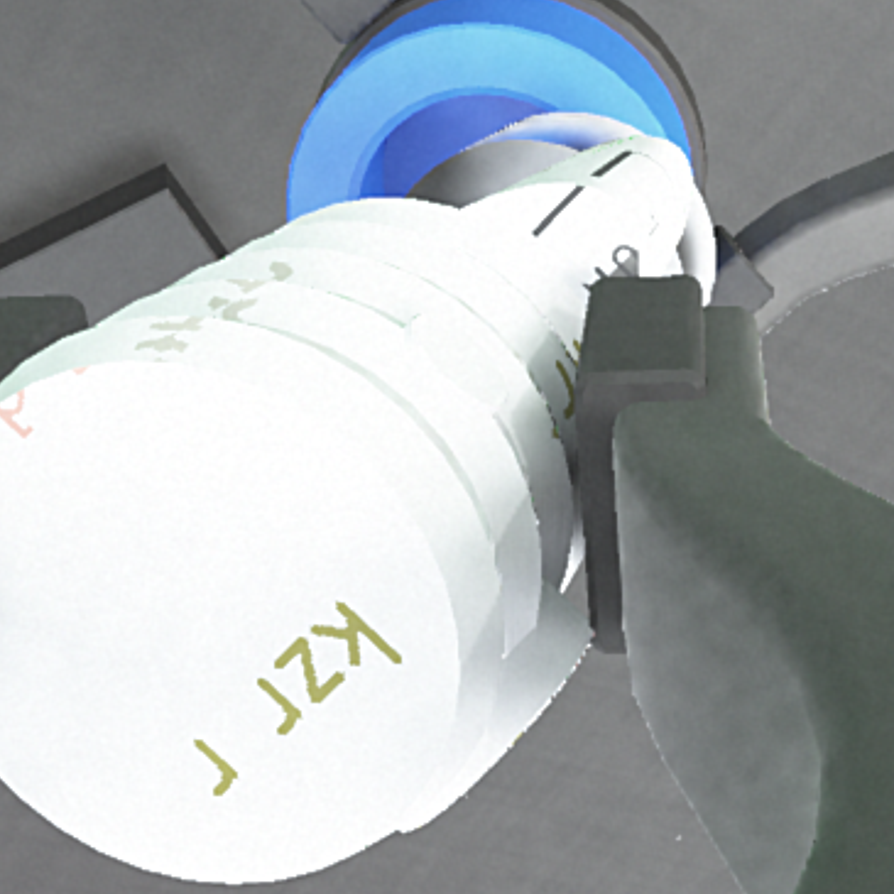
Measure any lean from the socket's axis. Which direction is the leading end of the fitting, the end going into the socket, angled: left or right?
right
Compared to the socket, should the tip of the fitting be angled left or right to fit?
Left.
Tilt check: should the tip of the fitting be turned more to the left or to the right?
left
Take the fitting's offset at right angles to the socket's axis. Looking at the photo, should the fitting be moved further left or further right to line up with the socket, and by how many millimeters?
Further left, 8.8 mm
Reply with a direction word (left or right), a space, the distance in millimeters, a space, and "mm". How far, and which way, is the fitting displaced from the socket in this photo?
right 8.8 mm
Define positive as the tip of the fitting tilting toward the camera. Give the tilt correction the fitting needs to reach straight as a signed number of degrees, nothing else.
4
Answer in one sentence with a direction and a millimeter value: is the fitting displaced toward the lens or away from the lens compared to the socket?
It is displaced 4.9 mm toward the lens.
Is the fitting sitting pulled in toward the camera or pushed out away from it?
Pulled in toward the camera, 4.9 mm.
